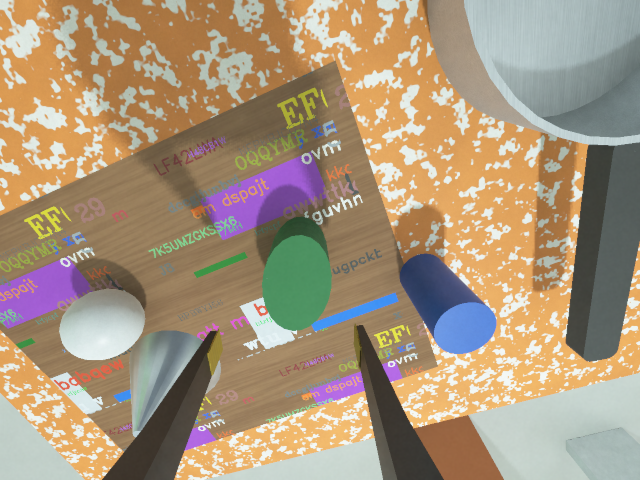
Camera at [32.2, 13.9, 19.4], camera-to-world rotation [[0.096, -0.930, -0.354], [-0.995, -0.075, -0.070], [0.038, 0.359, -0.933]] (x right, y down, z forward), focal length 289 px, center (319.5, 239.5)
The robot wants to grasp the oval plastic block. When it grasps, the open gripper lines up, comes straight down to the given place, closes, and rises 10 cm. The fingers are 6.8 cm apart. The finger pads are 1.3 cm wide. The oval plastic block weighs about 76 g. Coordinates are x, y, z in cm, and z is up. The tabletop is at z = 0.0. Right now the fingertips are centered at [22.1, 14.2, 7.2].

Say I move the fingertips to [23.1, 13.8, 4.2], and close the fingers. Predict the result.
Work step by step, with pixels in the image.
Open fingertips: [241, 291] and [354, 287]
Their height above the table: 4.2 cm
Way in: clear.
Between the pads: nothing. They close 0.4 cm short of it.
Answer: The fingers miss it, and close on air.

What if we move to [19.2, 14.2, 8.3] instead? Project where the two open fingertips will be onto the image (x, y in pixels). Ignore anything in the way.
[215, 399] and [348, 393]

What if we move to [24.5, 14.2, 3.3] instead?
[238, 263] and [349, 259]

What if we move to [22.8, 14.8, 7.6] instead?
[204, 331] and [343, 326]

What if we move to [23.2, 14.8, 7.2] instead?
[208, 320] and [344, 315]

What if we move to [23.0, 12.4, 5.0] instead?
[262, 301] and [379, 297]

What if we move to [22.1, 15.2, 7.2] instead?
[200, 338] and [333, 332]

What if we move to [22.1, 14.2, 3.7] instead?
[237, 301] and [345, 297]

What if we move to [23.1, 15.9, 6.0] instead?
[194, 306] and [321, 301]
